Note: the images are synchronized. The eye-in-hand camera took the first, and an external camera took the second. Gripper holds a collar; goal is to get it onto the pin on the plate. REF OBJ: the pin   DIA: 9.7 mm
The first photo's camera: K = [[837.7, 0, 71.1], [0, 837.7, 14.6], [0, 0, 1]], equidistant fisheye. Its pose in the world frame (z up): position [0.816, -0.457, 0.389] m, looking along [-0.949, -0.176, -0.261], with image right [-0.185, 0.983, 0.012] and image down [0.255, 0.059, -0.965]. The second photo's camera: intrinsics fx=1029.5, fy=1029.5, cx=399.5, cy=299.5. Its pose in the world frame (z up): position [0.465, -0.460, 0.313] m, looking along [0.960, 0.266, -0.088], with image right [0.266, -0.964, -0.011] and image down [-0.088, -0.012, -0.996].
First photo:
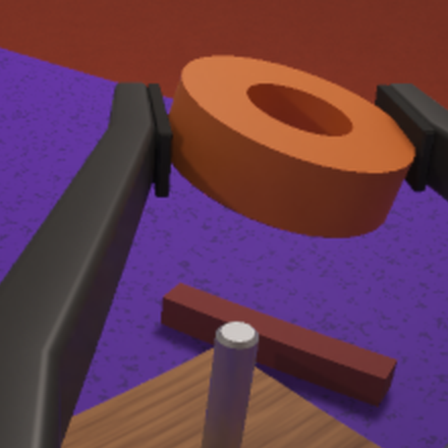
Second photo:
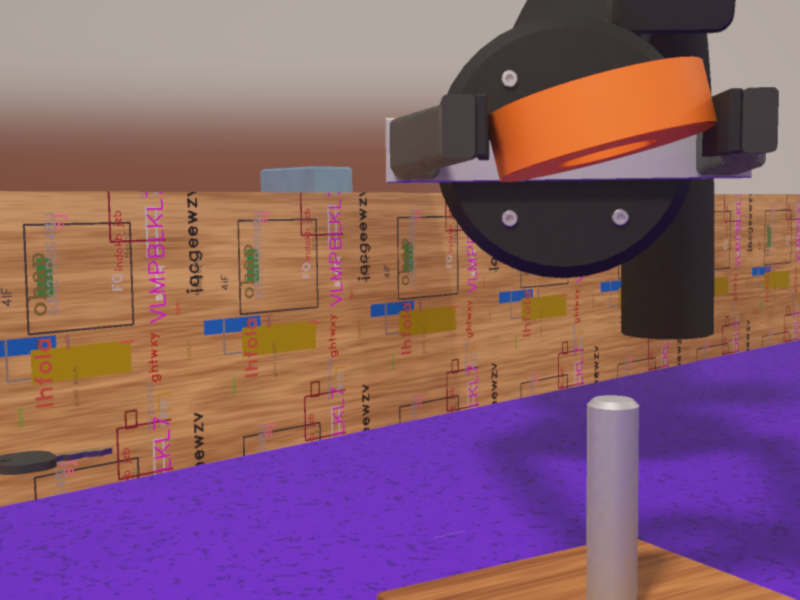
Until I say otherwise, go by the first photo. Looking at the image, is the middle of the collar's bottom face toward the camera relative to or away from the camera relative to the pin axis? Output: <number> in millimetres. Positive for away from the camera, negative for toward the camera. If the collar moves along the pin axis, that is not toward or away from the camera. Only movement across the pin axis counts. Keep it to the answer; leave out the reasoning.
-14.3

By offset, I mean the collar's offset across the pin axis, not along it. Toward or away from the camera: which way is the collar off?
Toward the camera

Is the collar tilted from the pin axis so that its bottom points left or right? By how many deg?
Left, 14°
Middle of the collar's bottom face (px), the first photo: (276, 170)
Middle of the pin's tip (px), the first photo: (238, 331)
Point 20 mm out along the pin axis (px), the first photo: (247, 256)
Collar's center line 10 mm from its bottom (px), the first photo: (295, 122)
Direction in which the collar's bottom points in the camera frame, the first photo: [-0.25, 0.92, 0.30]
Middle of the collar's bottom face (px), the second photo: (606, 154)
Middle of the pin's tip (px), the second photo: (612, 399)
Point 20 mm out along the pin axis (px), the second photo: (613, 294)
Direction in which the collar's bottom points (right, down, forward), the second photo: [0.24, 0.97, 0.01]
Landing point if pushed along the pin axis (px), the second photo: (605, 385)
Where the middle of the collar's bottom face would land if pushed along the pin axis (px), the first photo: (249, 373)
